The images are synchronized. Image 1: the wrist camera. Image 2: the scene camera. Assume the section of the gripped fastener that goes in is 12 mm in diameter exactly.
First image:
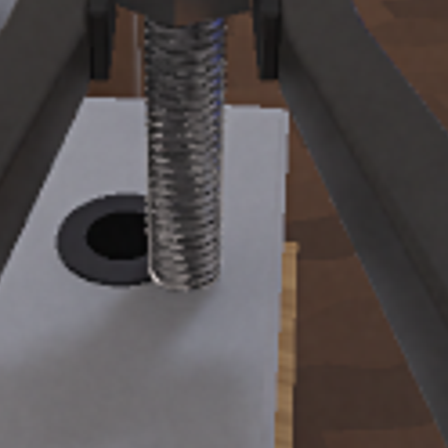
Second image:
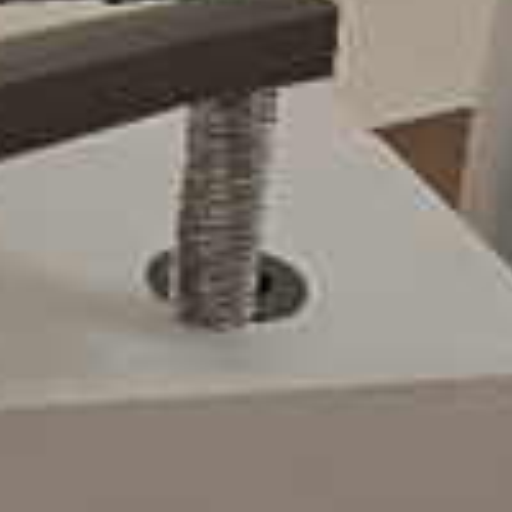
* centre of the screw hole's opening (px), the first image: [123, 235]
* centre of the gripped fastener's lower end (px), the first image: [185, 269]
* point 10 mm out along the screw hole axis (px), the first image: [122, 186]
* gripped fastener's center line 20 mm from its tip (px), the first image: [185, 165]
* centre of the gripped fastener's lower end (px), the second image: [209, 317]
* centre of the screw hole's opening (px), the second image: [227, 278]
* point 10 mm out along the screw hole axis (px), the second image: [234, 214]
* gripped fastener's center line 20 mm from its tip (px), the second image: [223, 186]
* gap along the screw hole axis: 0 mm
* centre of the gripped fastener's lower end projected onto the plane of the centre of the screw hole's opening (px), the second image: [208, 318]
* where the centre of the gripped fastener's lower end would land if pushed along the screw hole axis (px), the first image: [185, 269]

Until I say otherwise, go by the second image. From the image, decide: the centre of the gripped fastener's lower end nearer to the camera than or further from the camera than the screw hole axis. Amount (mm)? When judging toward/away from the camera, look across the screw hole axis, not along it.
13 mm nearer

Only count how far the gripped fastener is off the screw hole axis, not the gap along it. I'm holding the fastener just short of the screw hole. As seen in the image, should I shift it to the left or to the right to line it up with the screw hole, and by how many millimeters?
To the right, 2 mm

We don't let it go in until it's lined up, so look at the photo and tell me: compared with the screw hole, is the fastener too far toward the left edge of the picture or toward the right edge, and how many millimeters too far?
Toward the left edge, 2 mm

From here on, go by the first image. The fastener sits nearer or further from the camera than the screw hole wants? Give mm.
Nearer, 9 mm.

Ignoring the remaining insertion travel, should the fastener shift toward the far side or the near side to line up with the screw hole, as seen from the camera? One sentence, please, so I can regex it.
It should shift toward the far side.
